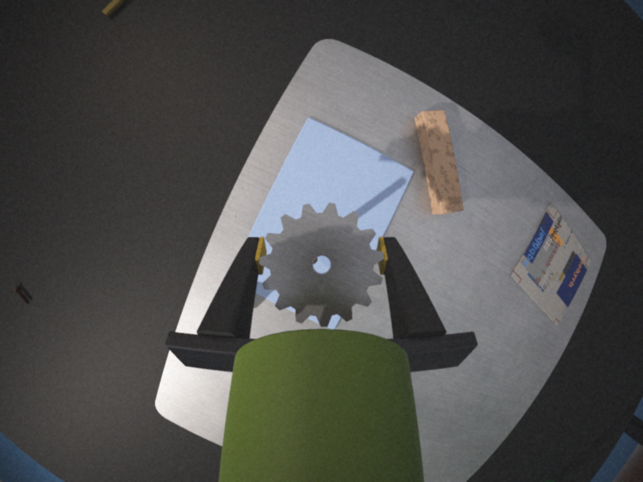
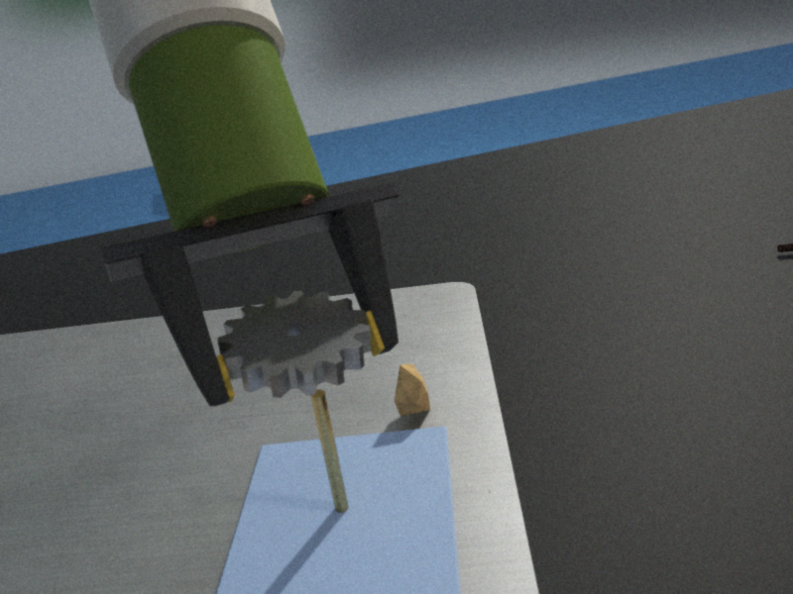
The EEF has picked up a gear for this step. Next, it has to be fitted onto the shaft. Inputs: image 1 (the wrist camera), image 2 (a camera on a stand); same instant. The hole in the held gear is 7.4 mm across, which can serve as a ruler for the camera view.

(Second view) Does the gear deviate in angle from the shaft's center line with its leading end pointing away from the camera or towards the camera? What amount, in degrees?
away, 8°

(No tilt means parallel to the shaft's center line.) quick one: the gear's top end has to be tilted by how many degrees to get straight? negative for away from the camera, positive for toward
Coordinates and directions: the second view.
-8°

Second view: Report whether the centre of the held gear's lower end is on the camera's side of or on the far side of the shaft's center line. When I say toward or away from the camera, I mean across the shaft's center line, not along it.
camera's side

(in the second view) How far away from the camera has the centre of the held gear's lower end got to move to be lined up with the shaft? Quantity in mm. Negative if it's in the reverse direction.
+2

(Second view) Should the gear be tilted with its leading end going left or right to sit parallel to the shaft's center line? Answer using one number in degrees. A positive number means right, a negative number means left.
+4

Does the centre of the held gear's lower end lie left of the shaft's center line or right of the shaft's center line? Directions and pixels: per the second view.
left
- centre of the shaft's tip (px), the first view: [312, 259]
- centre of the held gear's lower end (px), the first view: [321, 264]
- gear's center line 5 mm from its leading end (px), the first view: [321, 264]
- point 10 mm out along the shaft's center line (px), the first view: [312, 262]
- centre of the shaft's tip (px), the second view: [317, 393]
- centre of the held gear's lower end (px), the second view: [297, 350]
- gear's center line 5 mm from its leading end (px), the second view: [295, 338]
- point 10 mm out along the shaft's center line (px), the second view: [312, 369]
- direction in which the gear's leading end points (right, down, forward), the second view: [0.04, 0.85, 0.52]
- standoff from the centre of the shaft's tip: 19 mm
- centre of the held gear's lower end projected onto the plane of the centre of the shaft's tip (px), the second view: [307, 398]
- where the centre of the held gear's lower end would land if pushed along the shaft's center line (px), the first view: [320, 257]

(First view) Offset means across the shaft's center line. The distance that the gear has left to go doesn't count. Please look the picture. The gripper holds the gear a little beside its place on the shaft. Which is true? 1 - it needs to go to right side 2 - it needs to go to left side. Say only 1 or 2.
2
